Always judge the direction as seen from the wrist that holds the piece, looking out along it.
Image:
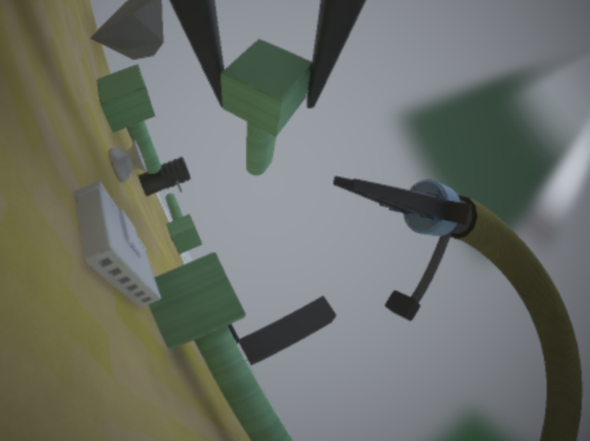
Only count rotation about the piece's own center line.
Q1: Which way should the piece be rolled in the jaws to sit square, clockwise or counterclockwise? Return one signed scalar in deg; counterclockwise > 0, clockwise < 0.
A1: 31
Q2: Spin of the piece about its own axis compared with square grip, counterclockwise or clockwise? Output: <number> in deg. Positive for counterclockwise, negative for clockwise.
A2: -31
